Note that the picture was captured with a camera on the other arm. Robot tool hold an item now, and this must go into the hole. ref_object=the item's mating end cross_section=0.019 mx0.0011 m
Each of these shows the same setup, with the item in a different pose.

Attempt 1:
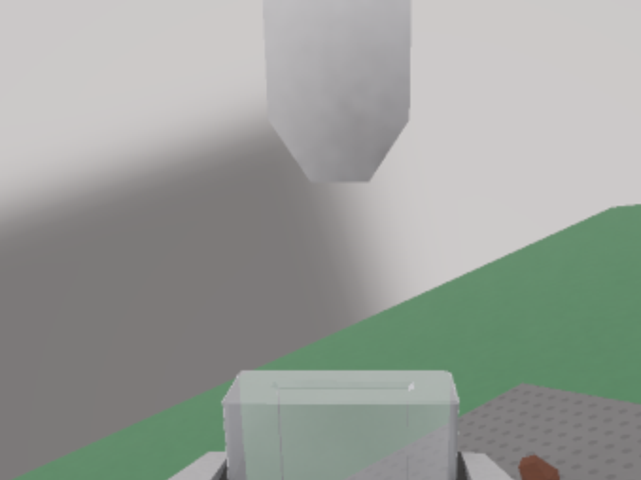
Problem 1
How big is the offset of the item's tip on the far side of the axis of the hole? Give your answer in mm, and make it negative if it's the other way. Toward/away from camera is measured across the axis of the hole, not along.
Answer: 0.0

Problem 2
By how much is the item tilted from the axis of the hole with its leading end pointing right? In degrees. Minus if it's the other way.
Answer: 0

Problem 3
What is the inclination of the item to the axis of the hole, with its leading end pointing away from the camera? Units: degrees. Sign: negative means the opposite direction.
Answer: 0

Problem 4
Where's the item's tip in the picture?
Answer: (340, 182)

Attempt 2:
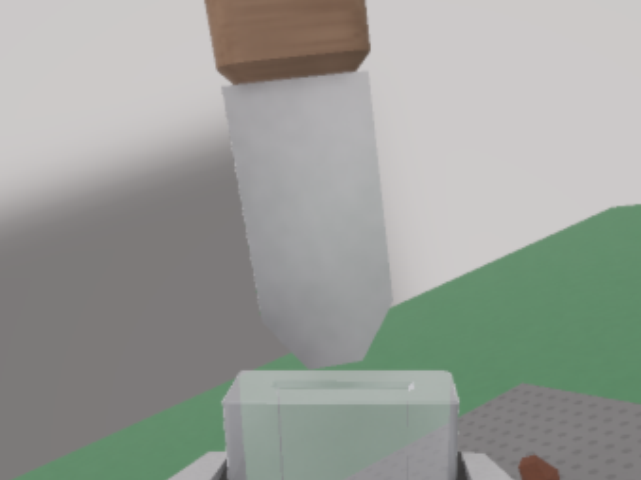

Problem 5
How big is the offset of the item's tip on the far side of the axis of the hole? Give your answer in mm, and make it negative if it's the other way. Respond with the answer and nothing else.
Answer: -3.5

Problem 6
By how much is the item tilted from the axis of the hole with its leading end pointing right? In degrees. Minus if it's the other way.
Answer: 7

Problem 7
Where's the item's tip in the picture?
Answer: (335, 364)

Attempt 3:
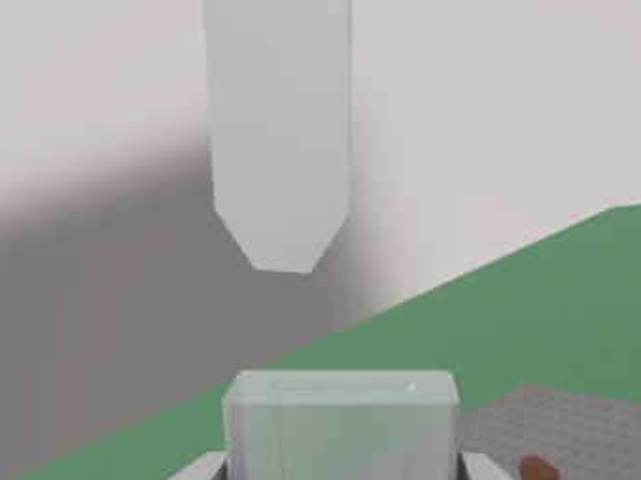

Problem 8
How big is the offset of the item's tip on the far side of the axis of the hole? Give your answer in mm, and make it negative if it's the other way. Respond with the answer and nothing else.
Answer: -2.3

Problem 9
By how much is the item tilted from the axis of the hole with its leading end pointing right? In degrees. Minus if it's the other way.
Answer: -1

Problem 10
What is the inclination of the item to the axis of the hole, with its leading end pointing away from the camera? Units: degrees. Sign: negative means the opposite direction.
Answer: 2

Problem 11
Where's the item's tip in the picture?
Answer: (283, 270)

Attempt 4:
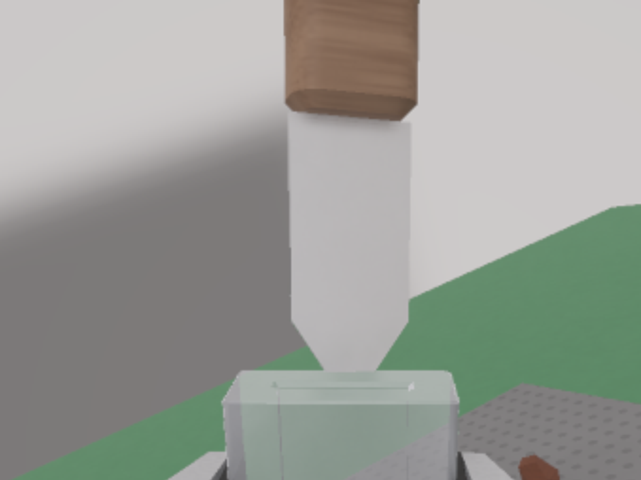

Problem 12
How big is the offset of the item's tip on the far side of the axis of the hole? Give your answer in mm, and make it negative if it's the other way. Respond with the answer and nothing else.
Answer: 5.3

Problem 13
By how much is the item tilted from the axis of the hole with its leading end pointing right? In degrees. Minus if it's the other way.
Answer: -1

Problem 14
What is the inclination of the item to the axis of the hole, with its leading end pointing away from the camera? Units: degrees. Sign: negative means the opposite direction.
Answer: -13

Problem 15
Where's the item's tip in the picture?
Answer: (350, 371)

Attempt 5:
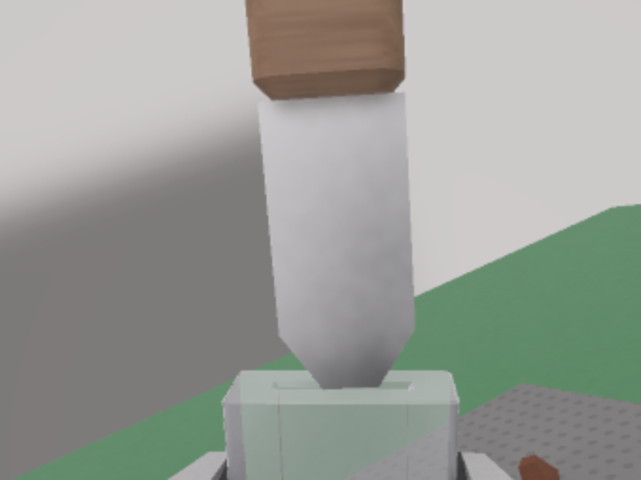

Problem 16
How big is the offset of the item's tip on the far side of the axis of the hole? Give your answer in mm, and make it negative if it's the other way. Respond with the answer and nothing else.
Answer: -8.0

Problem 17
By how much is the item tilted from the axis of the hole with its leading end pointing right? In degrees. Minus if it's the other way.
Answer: 3

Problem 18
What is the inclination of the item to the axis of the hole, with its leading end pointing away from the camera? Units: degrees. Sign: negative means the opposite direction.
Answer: -6

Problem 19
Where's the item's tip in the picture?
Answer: (351, 388)

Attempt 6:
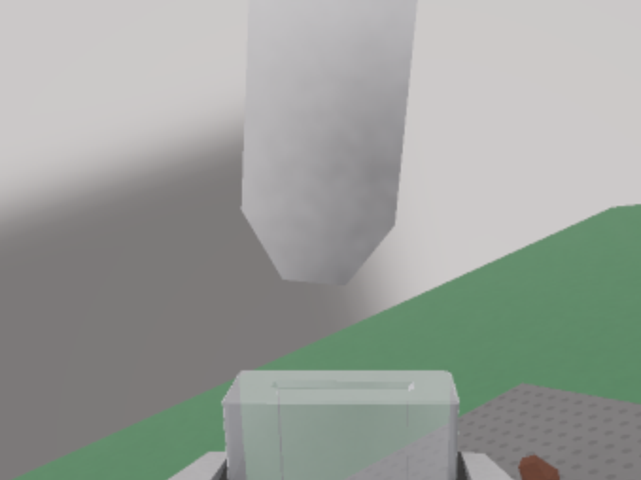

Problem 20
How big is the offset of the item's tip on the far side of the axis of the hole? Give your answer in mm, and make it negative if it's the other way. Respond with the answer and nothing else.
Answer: -13.7

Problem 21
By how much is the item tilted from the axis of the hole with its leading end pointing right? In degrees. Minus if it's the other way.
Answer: -5

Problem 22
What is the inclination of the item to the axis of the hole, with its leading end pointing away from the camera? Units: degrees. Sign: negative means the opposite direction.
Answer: -1

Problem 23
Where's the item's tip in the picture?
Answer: (314, 282)

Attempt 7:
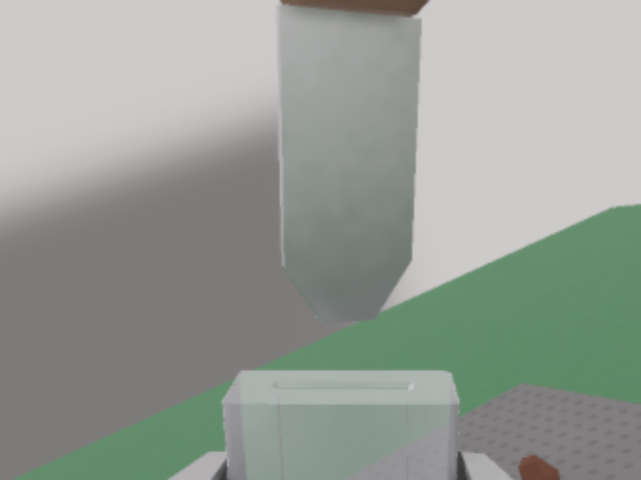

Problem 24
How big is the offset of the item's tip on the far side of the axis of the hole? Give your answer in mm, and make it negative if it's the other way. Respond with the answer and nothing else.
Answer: -6.1

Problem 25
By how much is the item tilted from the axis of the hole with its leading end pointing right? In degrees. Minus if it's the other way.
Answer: -1

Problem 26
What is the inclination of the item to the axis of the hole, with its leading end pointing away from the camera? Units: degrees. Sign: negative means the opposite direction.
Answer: 0

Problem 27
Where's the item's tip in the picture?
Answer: (348, 321)
